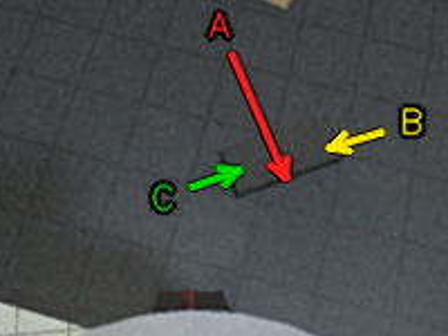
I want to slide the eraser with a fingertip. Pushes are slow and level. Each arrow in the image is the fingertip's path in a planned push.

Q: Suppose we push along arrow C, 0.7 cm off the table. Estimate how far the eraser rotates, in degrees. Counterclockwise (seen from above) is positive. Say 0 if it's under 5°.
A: 0
